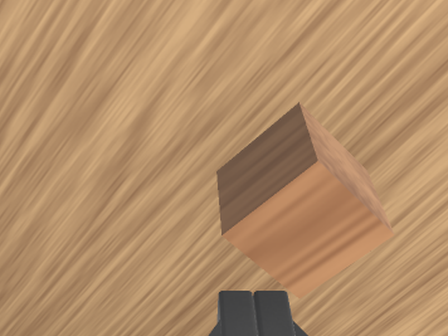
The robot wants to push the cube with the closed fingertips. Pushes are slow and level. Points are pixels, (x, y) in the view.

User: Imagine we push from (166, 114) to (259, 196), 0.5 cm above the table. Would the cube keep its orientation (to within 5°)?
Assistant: No
